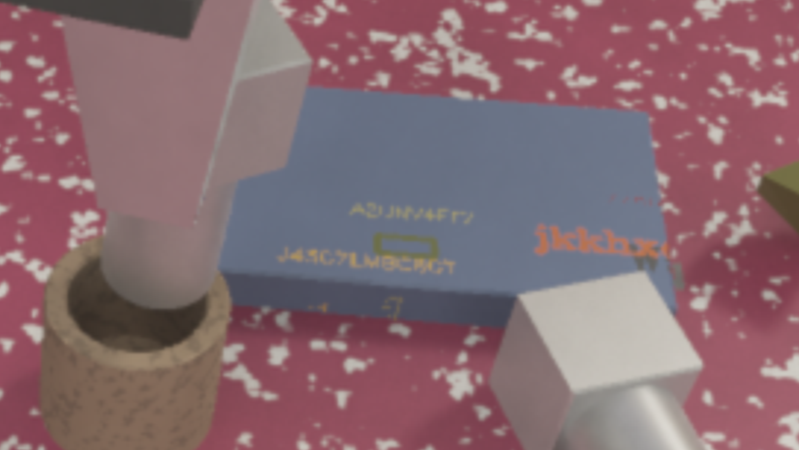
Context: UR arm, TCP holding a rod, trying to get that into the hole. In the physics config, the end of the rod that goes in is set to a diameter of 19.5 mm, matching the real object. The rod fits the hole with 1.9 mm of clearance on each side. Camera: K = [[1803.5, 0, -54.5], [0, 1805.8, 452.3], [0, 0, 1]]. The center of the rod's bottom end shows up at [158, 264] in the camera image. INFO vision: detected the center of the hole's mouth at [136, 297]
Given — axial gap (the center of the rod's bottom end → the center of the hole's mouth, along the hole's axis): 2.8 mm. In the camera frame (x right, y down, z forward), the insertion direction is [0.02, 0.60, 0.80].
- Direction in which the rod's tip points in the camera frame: [-0.03, 0.56, 0.83]
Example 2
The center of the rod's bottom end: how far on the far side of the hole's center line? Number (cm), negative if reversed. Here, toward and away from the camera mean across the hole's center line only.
+0.54
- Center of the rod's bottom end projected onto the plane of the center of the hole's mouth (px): [157, 275]
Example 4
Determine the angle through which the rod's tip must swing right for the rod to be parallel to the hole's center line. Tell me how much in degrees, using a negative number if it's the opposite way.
+3
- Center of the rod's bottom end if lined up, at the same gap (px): [137, 285]
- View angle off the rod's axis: 41 degrees
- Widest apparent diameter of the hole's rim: 139 px
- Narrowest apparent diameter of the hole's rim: 102 px
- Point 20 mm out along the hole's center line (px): [145, 212]
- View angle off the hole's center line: 42 degrees
